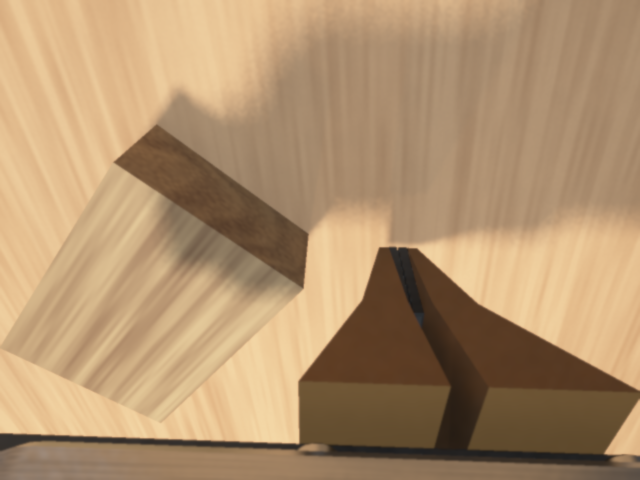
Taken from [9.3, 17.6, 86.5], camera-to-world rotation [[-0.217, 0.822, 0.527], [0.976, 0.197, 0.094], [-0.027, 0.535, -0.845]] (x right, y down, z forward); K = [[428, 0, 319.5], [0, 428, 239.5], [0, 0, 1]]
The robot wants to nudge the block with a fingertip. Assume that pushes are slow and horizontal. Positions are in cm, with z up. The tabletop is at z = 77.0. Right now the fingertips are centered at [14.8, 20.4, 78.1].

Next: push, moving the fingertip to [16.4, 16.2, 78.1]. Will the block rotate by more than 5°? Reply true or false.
true

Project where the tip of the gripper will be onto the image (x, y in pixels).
[211, 280]

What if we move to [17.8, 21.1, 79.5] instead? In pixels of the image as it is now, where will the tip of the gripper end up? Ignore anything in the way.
[389, 396]

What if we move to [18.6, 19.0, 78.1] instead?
[306, 359]
